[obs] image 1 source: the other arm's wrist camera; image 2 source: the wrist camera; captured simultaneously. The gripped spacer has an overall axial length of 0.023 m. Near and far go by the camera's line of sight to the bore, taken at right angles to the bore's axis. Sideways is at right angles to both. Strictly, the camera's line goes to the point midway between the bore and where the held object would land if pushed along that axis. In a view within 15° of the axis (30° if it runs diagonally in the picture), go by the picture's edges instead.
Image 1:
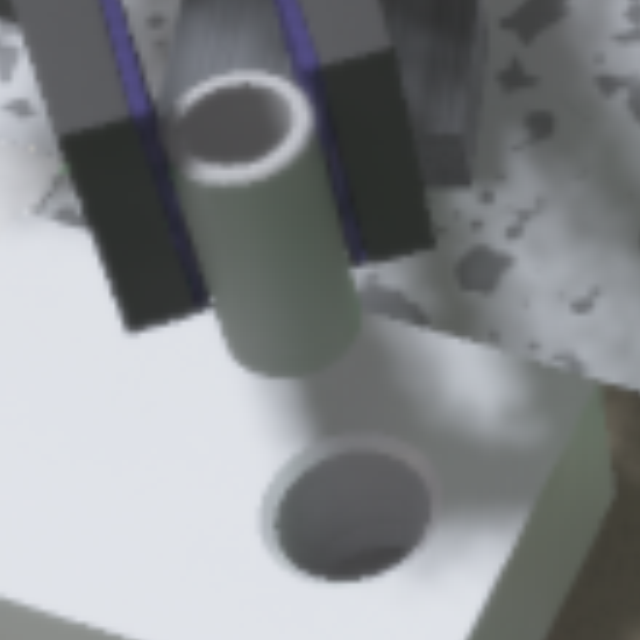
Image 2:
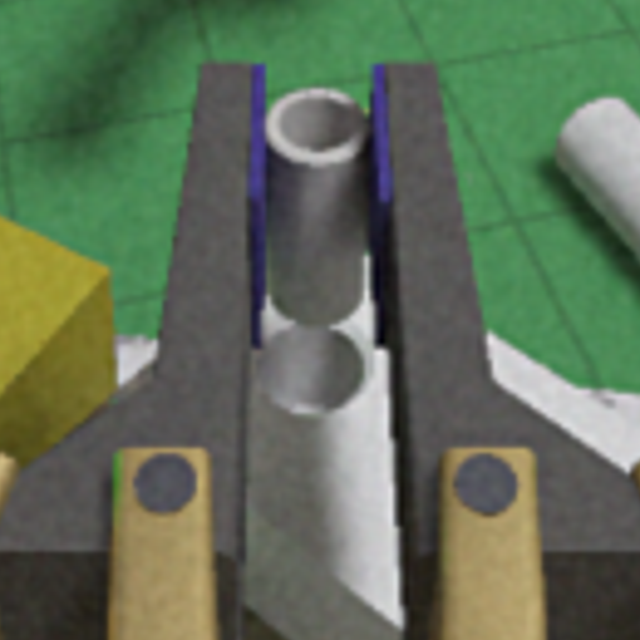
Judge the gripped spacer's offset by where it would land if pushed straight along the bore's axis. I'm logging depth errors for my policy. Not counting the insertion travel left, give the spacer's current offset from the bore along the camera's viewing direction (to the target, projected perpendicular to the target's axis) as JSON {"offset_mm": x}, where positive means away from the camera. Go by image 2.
{"offset_mm": -5}
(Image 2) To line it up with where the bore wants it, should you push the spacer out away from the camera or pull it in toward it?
Push out
